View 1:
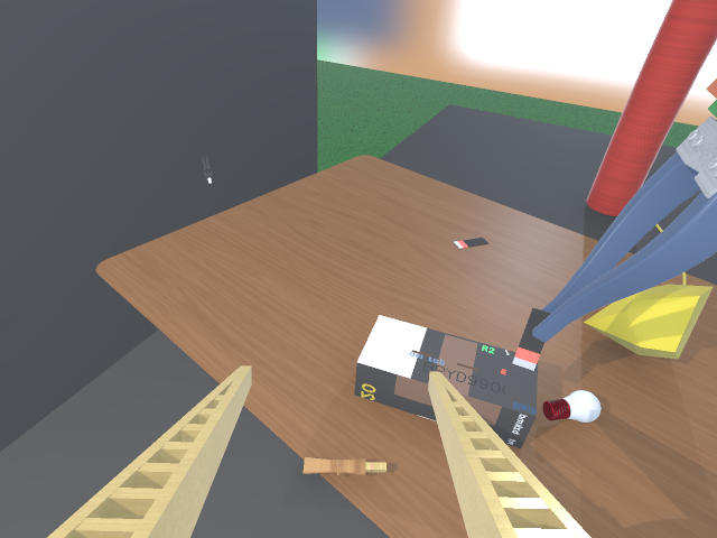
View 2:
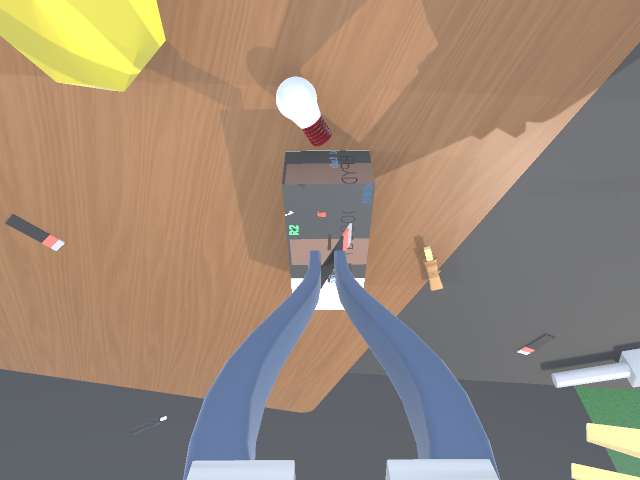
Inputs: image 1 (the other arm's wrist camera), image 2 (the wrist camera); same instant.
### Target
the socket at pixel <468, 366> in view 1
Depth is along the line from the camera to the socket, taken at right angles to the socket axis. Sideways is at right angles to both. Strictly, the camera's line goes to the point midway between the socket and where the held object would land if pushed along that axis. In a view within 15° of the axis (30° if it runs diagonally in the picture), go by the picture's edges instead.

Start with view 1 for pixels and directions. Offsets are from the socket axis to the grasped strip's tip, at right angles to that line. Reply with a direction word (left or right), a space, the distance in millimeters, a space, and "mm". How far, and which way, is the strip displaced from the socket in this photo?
right 28.3 mm
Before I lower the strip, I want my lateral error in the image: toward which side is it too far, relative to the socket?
The right.
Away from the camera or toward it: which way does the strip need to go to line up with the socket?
away
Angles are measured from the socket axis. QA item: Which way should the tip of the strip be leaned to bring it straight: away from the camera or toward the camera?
The tip should be leaned 26° away from the camera.
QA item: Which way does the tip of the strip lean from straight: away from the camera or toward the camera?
The tip leans 26° toward the camera.
